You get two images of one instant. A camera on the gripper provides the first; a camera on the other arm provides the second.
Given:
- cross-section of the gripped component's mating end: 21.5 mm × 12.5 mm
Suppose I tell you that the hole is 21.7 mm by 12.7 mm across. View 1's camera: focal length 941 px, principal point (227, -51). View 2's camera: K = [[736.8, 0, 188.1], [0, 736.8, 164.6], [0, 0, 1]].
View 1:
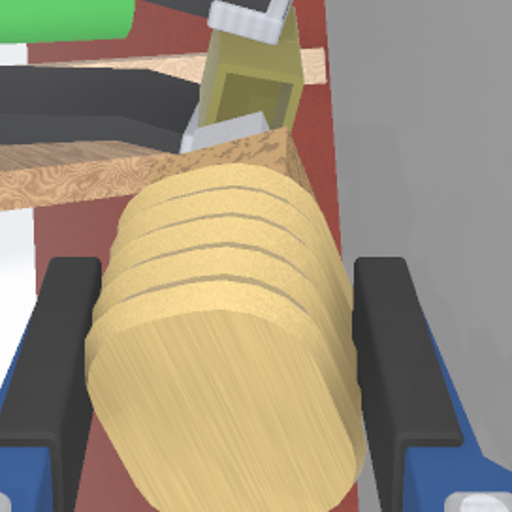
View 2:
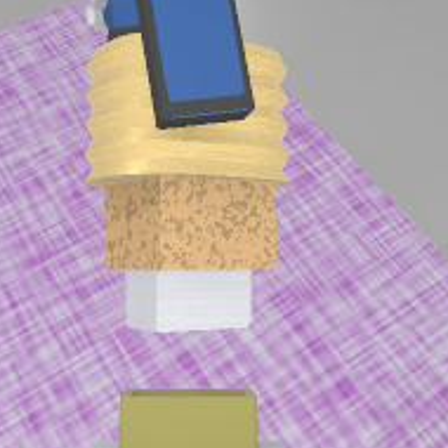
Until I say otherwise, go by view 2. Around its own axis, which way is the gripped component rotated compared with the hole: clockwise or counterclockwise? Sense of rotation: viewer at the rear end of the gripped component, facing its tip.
counterclockwise
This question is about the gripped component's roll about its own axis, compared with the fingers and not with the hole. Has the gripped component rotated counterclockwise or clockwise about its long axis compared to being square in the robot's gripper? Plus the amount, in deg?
20 degrees counterclockwise
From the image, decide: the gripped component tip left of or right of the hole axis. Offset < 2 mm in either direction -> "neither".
neither
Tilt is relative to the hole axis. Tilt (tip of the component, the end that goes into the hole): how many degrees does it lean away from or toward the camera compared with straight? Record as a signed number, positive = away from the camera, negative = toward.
4°
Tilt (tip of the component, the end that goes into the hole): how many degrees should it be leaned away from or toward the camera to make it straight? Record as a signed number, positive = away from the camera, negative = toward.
-4°
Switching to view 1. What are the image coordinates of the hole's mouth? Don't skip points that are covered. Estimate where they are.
(248, 126)
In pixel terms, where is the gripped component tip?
(249, 166)
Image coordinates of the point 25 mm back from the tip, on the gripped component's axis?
(239, 262)
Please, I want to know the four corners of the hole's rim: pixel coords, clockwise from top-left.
(226, 72), (293, 84), (268, 177), (205, 166)
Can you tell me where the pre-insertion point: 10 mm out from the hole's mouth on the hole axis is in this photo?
(249, 157)
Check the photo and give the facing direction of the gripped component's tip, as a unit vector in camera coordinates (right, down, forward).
[0.08, -0.38, 0.92]
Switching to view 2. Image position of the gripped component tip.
(188, 327)
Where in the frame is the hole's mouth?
(188, 392)
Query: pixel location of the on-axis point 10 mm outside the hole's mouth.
(188, 340)
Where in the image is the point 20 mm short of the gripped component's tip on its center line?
(188, 226)
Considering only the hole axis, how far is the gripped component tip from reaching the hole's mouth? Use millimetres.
12 mm
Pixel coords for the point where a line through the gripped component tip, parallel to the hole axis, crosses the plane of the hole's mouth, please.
(188, 392)
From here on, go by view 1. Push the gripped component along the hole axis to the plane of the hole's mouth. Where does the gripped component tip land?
(248, 126)
